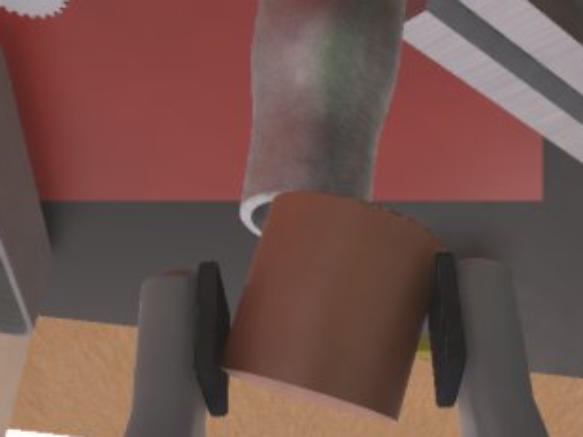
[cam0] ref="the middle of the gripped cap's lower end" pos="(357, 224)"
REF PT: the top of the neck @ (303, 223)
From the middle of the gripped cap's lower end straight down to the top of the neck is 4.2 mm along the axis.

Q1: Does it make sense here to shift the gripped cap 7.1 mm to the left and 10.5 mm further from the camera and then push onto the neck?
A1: Not yet. Swing the gripped cap's tail end 9.7° to the right and 10.7° nearer to the camera, pivoting on its leading end. Then make that move, and slide it straight on.

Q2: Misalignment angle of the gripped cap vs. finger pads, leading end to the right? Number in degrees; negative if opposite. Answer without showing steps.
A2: 18.6
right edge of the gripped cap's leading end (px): (443, 249)
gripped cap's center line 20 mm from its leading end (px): (312, 379)
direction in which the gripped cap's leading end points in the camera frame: [0.28, -0.93, 0.22]
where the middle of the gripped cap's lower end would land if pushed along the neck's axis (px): (361, 195)
